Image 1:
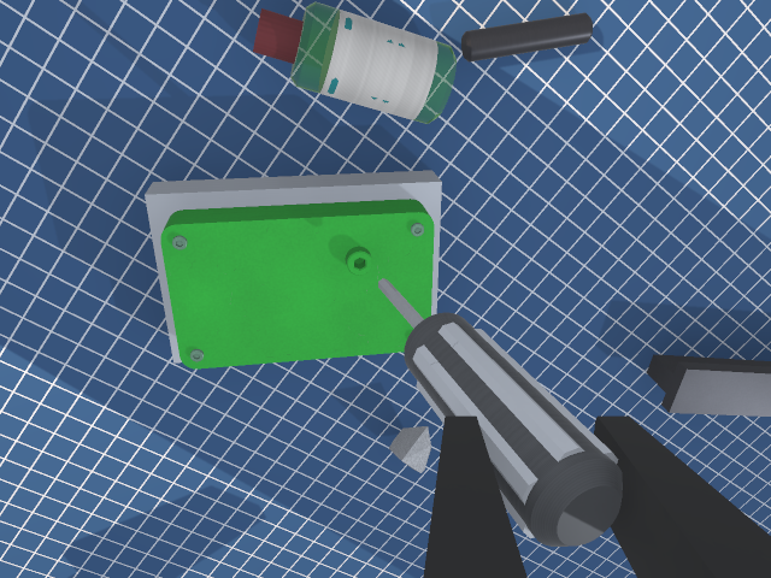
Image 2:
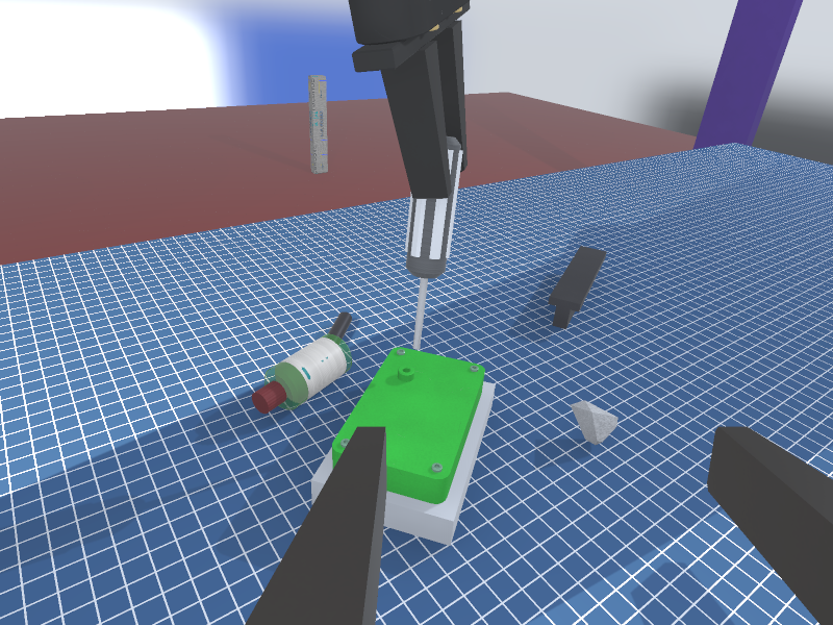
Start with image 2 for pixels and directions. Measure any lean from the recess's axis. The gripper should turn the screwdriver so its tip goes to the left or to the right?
So the tip goes to the right.
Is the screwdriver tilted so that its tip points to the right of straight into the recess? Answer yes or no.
no
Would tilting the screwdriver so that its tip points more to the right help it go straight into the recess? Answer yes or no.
yes
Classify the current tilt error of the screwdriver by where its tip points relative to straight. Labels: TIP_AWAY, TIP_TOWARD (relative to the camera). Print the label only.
TIP_TOWARD
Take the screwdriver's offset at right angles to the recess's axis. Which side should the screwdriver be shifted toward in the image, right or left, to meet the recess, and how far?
Left, 4.1 mm
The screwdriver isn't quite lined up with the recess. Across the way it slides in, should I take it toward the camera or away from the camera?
toward
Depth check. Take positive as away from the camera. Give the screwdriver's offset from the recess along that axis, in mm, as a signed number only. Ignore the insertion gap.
+4.8
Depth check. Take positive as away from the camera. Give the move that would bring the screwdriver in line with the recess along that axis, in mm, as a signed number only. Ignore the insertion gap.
-4.8
